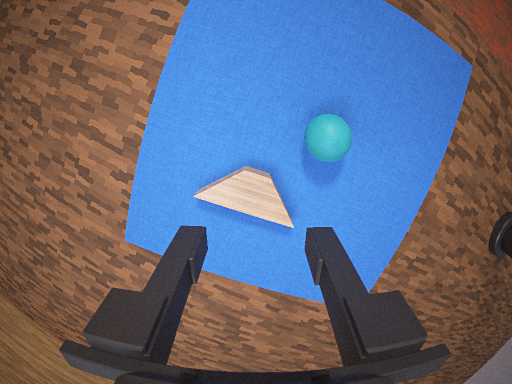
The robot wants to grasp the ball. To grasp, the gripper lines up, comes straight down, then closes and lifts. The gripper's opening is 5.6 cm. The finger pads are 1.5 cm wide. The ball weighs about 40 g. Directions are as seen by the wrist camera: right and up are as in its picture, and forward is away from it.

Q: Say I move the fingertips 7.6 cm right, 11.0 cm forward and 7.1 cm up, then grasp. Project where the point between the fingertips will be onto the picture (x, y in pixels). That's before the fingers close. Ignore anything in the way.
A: (329, 148)

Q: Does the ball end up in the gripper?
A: Yes

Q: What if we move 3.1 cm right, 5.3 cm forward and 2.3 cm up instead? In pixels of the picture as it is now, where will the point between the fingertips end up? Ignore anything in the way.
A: (296, 196)

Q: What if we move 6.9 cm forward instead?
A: (256, 223)

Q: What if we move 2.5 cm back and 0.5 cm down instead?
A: (256, 258)

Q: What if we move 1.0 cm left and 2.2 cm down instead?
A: (238, 275)
